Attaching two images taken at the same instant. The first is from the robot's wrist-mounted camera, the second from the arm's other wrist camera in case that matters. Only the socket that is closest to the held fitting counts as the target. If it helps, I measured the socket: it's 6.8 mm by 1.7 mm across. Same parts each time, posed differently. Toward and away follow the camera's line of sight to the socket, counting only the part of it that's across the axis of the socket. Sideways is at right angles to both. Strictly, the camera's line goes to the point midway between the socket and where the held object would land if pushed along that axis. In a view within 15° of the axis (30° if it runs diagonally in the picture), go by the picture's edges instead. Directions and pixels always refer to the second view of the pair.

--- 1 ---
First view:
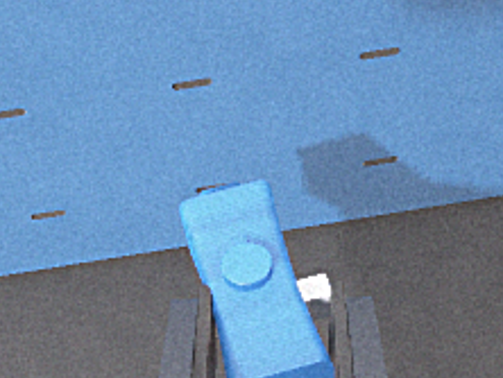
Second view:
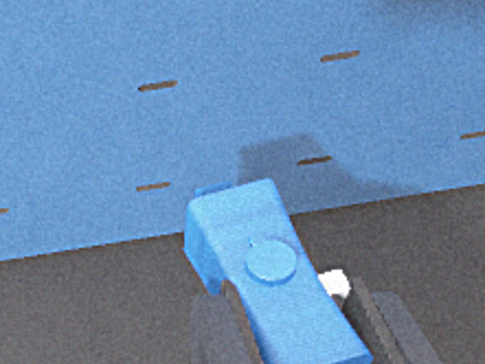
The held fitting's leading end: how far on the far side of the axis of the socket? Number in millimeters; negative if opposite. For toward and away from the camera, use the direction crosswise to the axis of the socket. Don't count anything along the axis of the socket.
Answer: -3
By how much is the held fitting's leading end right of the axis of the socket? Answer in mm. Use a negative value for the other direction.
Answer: 3
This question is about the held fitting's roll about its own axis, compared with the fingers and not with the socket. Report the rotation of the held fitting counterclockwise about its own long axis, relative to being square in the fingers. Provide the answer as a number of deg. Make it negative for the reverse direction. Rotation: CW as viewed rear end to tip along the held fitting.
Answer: 6.0
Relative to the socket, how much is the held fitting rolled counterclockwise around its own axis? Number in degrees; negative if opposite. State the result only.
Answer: 1.0
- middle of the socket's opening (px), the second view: (157, 85)
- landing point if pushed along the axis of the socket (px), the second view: (172, 68)

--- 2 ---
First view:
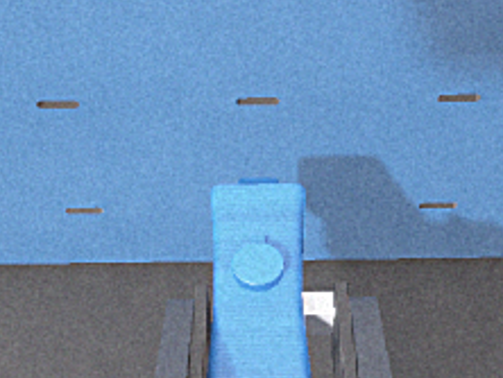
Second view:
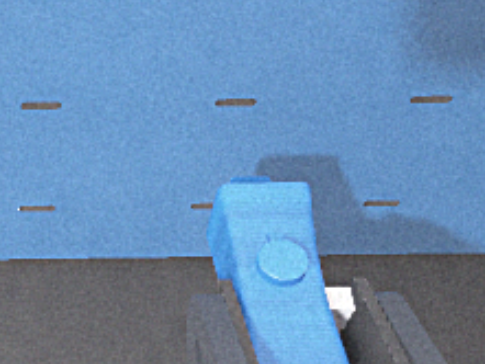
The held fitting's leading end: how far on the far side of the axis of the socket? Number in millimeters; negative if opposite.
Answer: 0
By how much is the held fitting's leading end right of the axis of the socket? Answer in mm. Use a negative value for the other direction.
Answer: 0
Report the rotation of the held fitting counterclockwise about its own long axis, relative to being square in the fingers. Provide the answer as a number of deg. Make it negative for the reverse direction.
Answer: 0.0
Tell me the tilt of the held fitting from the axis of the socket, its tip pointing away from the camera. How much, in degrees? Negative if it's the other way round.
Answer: 0.0
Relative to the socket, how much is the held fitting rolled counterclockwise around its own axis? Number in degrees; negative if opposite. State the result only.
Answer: 0.0
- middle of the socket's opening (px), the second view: (235, 102)
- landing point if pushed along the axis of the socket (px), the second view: (235, 102)

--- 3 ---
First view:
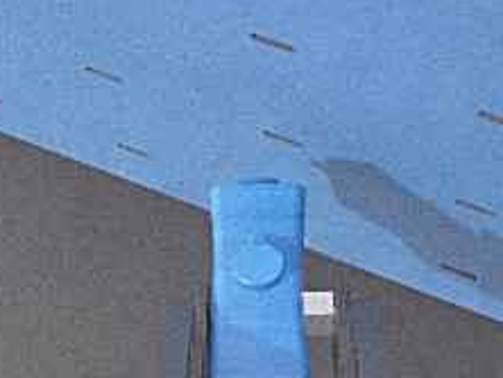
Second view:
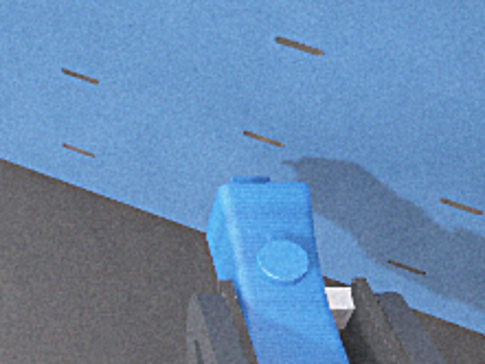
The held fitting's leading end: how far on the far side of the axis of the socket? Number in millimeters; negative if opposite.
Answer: -4
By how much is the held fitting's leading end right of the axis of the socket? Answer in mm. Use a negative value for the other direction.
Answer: 0
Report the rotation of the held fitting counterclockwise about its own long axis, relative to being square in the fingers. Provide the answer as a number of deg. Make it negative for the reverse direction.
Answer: 0.0
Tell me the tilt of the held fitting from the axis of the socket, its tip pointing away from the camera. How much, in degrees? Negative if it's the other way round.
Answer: 16.2
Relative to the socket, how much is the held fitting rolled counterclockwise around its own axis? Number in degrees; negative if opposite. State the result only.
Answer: 0.0
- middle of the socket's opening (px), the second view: (263, 139)
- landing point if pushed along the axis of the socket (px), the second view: (270, 126)

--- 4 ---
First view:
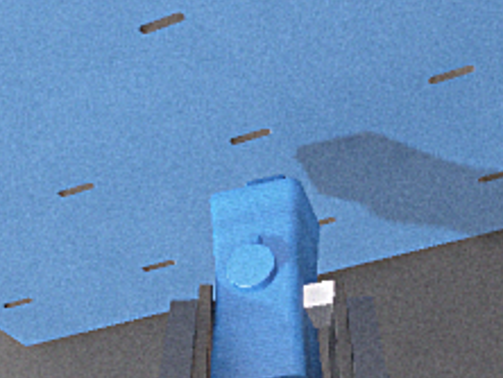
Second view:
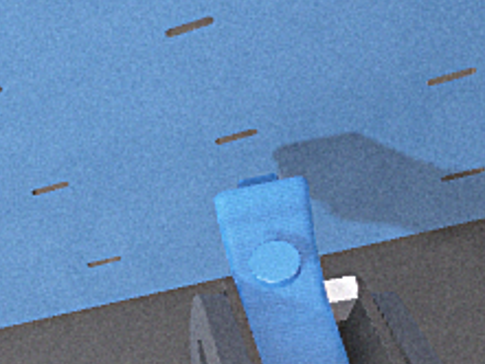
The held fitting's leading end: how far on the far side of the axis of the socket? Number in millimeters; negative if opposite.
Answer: 1
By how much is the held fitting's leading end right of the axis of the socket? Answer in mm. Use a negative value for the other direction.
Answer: 2
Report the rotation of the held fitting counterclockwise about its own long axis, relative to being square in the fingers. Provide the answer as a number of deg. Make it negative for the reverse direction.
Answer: 16.8
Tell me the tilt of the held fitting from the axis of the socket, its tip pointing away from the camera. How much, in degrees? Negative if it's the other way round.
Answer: 4.4
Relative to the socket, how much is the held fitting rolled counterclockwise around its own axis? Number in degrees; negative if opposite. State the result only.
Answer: -7.8
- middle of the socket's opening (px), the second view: (236, 136)
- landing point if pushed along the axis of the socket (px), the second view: (250, 137)

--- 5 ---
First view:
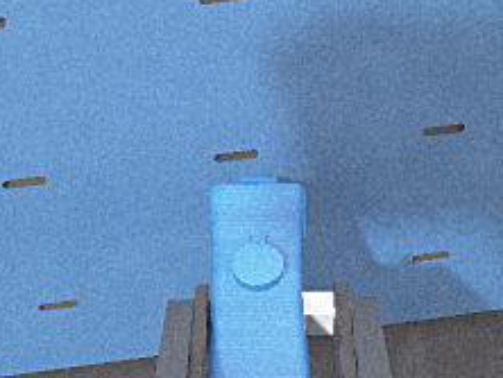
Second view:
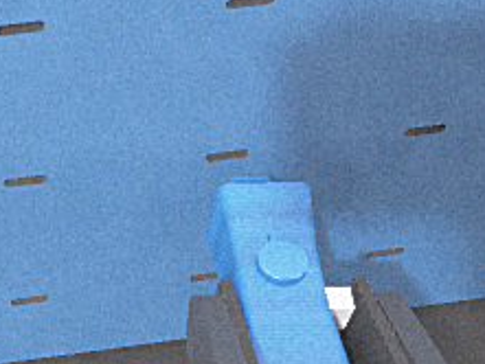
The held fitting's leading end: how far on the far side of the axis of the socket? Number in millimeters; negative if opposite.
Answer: 3
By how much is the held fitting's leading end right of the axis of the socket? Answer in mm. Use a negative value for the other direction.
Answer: 2
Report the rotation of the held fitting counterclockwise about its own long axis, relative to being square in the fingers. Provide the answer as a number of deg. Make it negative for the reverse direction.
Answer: 0.0
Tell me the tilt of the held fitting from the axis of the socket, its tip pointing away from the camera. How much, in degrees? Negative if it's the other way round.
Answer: -5.3
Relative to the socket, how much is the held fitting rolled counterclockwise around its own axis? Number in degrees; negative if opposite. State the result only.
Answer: -1.2
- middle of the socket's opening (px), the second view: (227, 155)
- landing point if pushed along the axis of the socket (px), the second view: (242, 163)
